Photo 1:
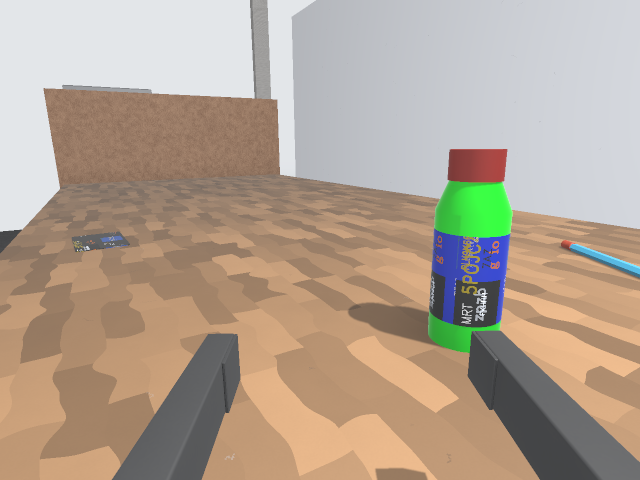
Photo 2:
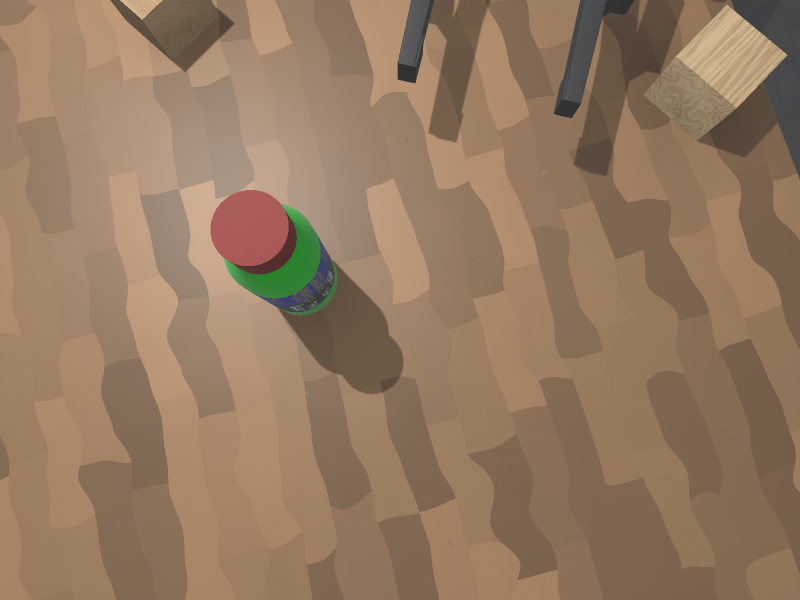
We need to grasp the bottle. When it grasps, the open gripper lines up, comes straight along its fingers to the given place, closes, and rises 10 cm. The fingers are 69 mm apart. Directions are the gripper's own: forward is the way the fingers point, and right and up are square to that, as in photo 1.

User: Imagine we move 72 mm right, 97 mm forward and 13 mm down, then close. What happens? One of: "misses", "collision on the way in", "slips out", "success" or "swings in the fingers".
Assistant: success

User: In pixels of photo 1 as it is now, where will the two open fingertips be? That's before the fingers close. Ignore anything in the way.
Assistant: (407, 282) and (532, 281)

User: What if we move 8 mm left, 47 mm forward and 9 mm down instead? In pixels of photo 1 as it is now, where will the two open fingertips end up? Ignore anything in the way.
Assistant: (242, 317) and (406, 315)

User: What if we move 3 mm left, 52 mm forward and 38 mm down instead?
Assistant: (260, 372) and (413, 370)

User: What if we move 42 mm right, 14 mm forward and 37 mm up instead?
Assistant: (374, 224) and (595, 222)

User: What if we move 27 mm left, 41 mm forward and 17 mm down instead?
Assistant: (195, 342) and (362, 340)

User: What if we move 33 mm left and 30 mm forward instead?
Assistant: (166, 314) and (349, 312)

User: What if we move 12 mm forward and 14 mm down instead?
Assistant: (248, 374) and (452, 372)

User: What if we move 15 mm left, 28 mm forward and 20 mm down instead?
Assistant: (217, 366) and (398, 364)
